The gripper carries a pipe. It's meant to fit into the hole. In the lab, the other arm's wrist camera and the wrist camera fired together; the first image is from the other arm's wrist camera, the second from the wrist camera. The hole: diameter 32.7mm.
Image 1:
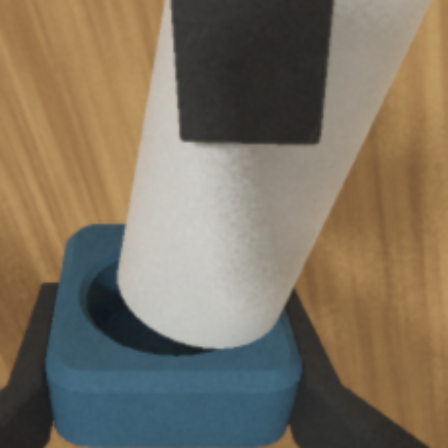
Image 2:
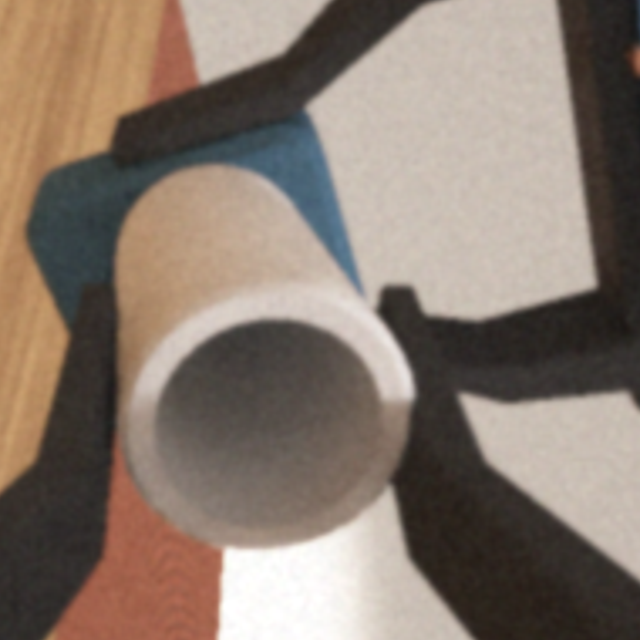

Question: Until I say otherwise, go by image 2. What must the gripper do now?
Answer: Tilt the pipe's back end 4° to the left and 10° away from the viewer, pivoting on its leading end. Move the pipe 5.4 mm away from the viewer. Then slide it straight in.
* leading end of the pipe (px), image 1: (200, 284)
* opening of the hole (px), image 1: (171, 291)
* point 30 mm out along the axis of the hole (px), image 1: (178, 141)
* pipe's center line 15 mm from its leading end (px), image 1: (220, 219)
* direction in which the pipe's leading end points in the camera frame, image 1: [-0.15, 0.68, 0.71]
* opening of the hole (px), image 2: (212, 281)
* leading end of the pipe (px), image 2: (212, 260)
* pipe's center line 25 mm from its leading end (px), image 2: (229, 310)
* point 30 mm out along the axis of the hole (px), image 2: (218, 380)
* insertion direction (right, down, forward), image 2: [-0.02, -0.51, 0.86]
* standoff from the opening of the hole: 3.0 mm
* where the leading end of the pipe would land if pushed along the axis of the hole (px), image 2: (212, 252)
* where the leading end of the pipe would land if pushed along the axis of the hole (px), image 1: (199, 296)
